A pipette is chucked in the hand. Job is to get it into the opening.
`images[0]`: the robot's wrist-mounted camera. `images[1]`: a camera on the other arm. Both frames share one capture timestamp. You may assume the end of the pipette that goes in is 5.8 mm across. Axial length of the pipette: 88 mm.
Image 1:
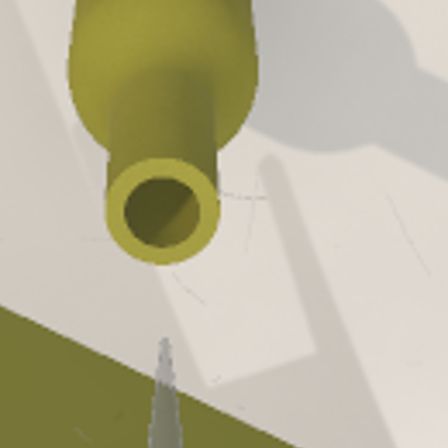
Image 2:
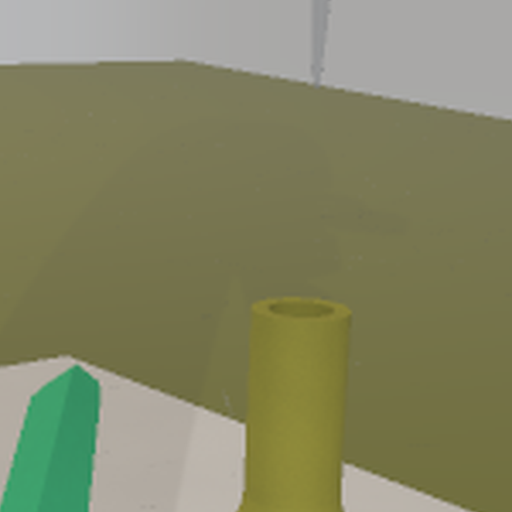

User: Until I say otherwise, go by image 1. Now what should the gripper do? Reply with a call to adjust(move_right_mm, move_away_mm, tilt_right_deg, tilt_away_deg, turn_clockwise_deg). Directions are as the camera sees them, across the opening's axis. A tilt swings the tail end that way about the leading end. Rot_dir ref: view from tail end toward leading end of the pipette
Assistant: adjust(-0.5, 1.3, 0, 0, 0)
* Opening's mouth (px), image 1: (162, 212)
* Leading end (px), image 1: (165, 341)
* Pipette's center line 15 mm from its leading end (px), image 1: (165, 402)
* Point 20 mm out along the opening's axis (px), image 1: (162, 274)
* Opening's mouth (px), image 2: (301, 309)
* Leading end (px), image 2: (316, 88)
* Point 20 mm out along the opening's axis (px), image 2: (306, 203)
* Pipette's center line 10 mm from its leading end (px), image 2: (319, 32)
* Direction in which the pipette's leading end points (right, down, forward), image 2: [-0.05, 0.96, 0.28]
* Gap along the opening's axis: 40.9 mm
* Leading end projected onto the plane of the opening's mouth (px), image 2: (305, 308)
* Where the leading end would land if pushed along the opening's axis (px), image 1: (165, 205)
